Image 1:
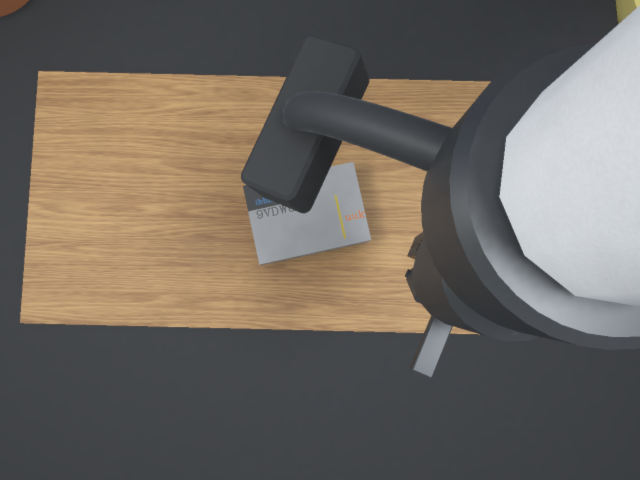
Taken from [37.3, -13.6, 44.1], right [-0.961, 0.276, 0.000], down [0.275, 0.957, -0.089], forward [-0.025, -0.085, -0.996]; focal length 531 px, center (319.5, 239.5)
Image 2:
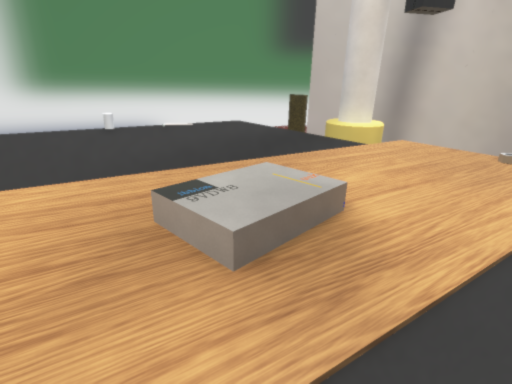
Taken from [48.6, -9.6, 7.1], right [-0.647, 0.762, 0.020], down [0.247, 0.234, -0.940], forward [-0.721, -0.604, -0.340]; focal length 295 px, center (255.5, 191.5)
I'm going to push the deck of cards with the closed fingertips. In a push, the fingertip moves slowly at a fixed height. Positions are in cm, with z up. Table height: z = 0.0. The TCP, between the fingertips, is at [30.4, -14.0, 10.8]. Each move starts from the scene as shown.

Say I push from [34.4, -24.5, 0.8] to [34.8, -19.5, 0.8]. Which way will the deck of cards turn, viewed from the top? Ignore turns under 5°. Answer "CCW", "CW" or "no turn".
CW

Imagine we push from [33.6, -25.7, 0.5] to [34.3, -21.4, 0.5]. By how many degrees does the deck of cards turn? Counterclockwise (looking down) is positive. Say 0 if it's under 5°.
-17

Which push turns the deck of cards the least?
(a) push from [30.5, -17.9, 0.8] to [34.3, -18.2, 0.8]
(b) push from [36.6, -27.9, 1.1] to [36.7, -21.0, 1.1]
(b)

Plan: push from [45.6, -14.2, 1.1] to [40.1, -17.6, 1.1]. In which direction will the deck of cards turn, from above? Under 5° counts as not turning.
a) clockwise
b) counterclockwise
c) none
c

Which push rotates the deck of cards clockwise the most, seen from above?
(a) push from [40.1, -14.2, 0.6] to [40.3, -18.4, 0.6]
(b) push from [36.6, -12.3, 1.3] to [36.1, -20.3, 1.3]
(a)
